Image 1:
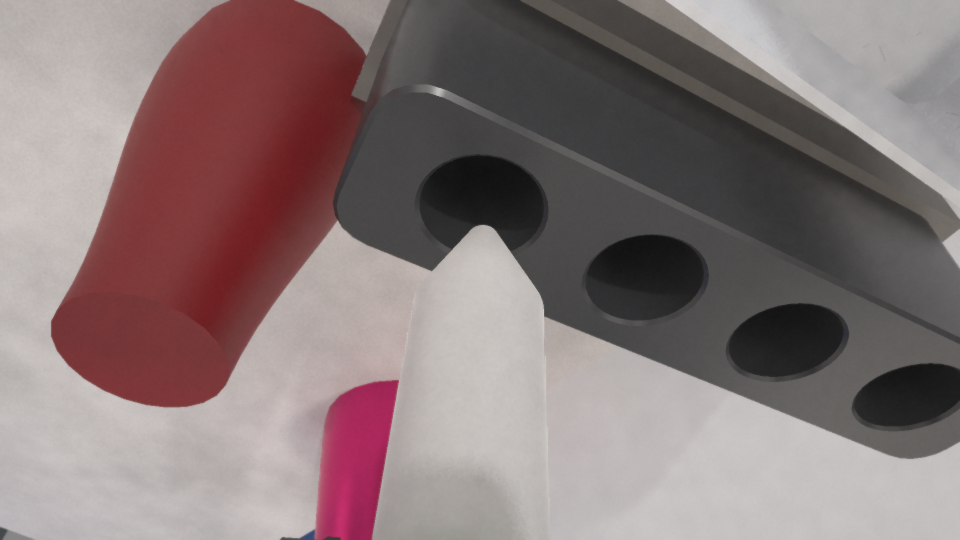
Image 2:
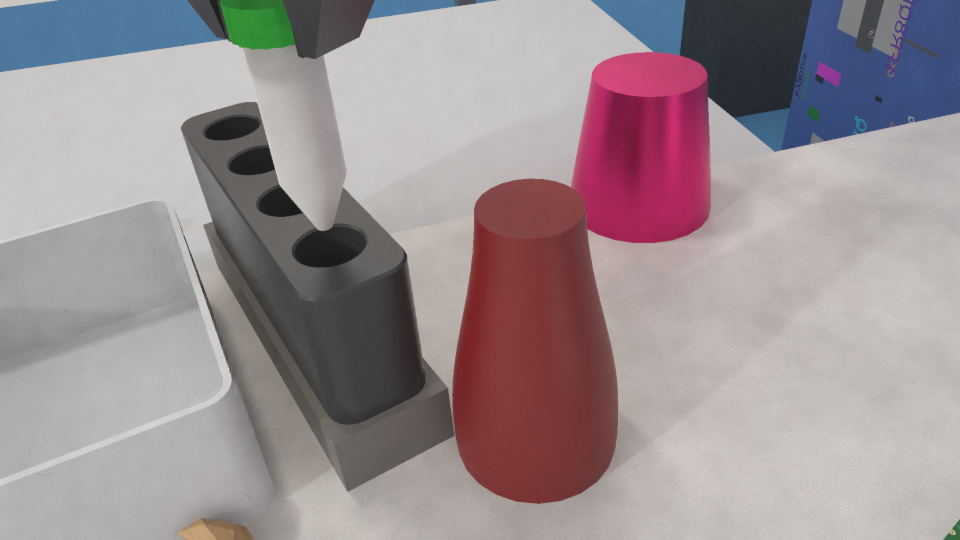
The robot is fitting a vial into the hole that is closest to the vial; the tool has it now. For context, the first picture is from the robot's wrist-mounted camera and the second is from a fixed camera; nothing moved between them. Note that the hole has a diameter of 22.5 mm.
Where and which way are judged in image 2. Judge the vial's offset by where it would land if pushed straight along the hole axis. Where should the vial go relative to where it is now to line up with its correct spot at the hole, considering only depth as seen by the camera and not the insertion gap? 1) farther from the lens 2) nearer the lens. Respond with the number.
2

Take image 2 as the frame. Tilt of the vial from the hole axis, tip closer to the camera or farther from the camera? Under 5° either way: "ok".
ok
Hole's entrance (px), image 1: (481, 211)
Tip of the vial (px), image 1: (483, 236)
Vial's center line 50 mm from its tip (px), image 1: (464, 500)
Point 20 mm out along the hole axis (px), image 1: (474, 287)
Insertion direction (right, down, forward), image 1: [0.05, -0.67, 0.74]
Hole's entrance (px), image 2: (329, 244)
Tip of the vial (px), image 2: (324, 226)
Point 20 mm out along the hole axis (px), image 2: (317, 190)
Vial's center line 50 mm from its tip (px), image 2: (288, 73)
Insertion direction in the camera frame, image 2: [0.07, 0.79, 0.61]
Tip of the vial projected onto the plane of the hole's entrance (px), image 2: (328, 243)
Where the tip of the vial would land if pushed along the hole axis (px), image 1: (484, 213)
